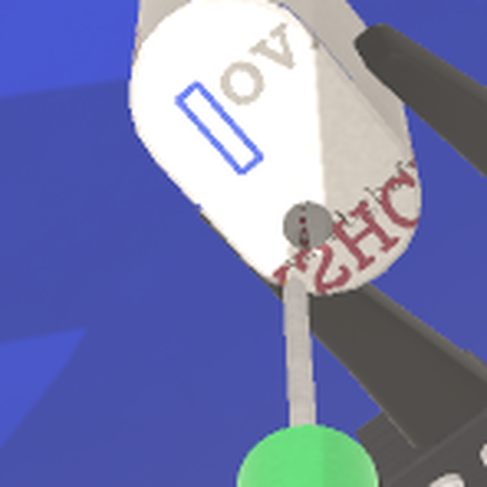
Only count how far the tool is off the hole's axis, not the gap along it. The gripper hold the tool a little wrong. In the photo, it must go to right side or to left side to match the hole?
Right side

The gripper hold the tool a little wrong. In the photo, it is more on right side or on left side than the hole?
Left side
